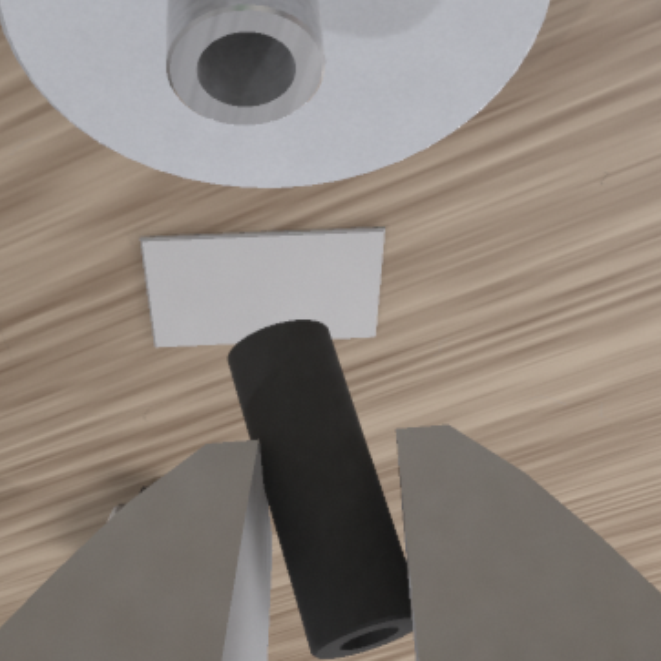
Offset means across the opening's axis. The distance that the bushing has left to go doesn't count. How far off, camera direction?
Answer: 4 mm too far from the camera.

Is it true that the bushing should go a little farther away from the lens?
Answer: No

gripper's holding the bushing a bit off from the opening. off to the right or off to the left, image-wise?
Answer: to the right

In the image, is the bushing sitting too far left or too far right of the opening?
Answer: Right

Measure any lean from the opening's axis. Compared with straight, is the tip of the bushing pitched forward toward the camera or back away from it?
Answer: The tip is pitched forward toward the camera.

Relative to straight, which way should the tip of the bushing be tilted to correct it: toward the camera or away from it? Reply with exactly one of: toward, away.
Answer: away

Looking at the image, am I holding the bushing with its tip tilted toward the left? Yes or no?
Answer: Yes

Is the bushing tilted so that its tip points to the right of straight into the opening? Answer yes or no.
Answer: no

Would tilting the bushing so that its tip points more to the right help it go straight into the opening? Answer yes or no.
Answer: yes
